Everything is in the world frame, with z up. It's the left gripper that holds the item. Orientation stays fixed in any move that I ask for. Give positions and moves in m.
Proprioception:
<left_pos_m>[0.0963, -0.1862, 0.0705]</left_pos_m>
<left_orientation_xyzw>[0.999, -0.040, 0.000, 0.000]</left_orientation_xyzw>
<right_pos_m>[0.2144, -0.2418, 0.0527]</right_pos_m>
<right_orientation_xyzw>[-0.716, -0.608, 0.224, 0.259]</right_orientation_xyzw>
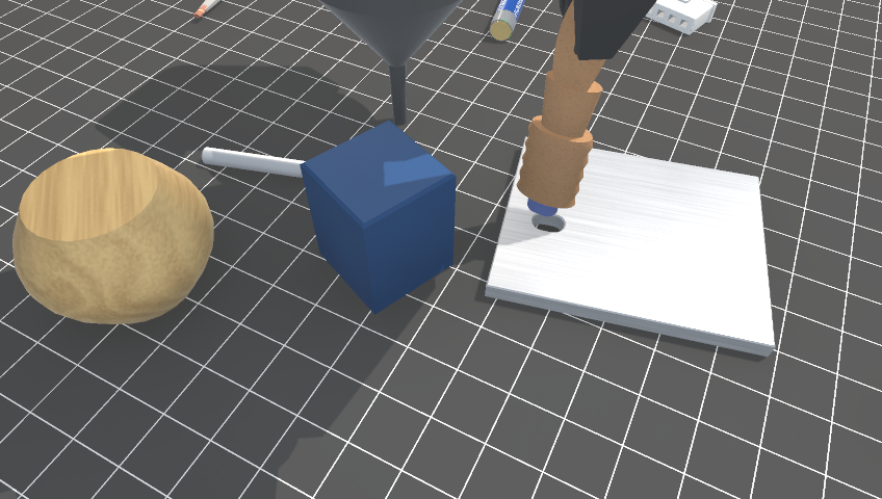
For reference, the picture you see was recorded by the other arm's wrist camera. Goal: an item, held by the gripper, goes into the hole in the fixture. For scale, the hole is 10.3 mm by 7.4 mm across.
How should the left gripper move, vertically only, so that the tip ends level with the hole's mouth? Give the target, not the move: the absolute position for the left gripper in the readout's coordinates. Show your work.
Now at [0.0963, -0.1862, 0.0705]
Move by [0.0000, 0.0000, -0.0047]
x: 0.0963 + 0.0000 = 0.0963
y: -0.1862 + 0.0000 = -0.1862
z: 0.0705 - 0.0047 = 0.0658
So: [0.0963, -0.1862, 0.0658]
